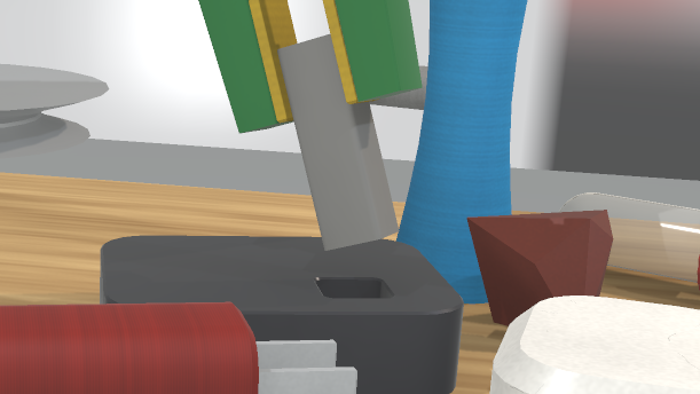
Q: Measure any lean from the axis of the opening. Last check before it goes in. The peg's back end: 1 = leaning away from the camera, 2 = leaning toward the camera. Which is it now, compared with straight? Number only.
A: 1
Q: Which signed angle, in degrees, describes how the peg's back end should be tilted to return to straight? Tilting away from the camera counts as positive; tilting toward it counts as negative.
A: -11°
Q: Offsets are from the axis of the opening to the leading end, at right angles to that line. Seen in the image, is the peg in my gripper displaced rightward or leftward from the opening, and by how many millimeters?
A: Rightward, 1.0 mm
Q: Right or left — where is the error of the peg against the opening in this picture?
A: Right
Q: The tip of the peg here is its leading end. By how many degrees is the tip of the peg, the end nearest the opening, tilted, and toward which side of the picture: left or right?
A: 17° to the right
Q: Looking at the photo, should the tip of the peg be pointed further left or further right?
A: It should be pointed further left.
